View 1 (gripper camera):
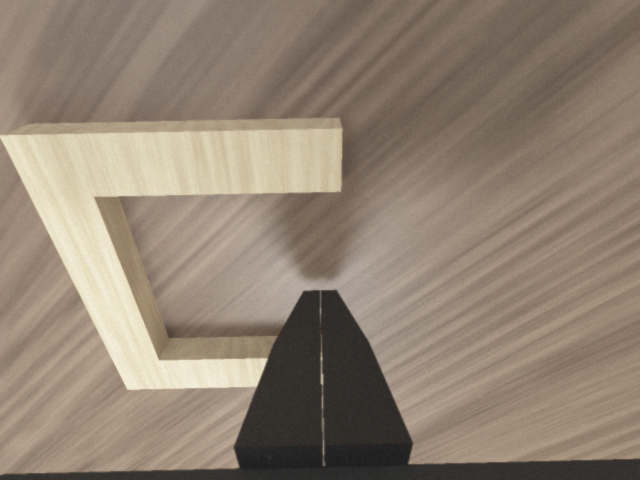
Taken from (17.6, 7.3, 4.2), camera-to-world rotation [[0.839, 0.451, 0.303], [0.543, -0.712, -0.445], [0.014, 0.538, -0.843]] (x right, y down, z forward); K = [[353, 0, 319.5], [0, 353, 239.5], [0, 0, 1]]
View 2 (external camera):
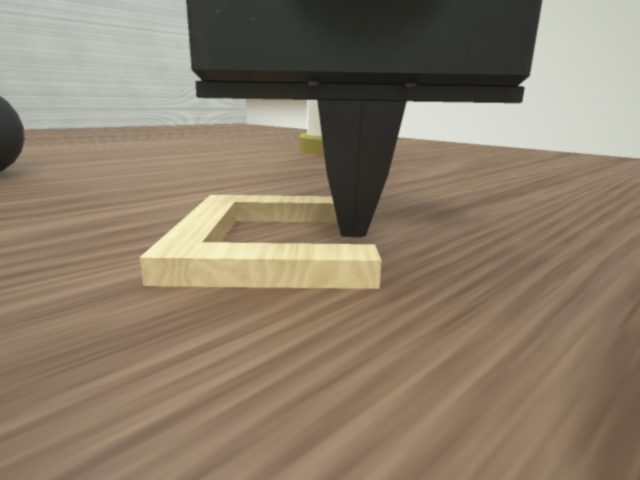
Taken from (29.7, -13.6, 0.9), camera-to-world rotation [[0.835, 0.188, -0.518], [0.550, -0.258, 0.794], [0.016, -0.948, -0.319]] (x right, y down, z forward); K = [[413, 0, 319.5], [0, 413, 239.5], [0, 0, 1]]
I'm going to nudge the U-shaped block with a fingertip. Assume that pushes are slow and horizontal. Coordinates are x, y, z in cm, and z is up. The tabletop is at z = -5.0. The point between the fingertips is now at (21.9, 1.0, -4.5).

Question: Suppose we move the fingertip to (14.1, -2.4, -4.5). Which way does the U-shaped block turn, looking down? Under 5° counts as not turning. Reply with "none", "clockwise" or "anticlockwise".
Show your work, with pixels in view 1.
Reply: The push goes from (320, 295) to (37, 262).
In view 1, it goes mostly left.
The center of mass is at (184, 280).
The push's line passes through the center of mass.
Pushing left, through the center of mass, slides it with almost no turn.
Answer: none
